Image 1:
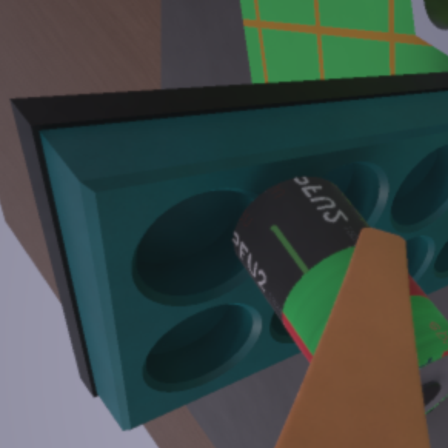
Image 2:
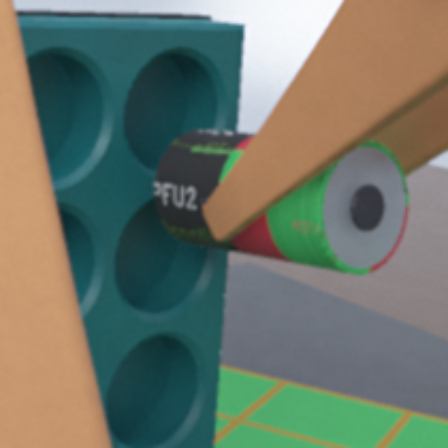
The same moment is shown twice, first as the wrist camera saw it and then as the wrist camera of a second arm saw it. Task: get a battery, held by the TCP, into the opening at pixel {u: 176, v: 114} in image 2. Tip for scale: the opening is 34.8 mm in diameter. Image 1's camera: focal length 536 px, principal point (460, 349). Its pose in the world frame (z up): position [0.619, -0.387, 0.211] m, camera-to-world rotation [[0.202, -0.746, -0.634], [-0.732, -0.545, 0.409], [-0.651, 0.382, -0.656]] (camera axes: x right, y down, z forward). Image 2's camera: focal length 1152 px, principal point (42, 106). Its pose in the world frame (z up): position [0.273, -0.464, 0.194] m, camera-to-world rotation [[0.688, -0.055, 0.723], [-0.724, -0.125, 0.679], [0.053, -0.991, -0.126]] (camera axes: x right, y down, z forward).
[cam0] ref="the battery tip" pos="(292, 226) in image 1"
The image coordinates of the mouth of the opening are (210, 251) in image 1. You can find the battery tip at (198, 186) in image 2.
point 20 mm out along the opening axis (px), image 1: (254, 303)
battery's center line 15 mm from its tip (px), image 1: (319, 263)
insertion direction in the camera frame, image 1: [-0.67, -0.70, 0.26]
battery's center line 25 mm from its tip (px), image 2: (260, 194)
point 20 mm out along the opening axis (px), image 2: (224, 124)
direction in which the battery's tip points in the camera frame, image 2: [-0.56, -0.03, 0.83]
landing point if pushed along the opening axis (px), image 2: (187, 183)
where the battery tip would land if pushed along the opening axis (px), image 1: (282, 215)

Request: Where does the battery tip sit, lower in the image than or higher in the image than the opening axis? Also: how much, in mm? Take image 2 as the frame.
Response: 19 mm lower

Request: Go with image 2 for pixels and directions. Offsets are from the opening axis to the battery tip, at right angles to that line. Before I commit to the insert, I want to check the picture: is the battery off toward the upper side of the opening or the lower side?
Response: It's off toward the lower side in the picture.

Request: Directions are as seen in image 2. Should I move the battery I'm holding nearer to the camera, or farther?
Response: I should move it nearer.

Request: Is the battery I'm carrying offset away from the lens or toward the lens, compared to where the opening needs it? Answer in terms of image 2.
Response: It's offset away from the lens.

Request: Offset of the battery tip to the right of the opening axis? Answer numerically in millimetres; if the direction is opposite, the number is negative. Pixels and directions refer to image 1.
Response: 20
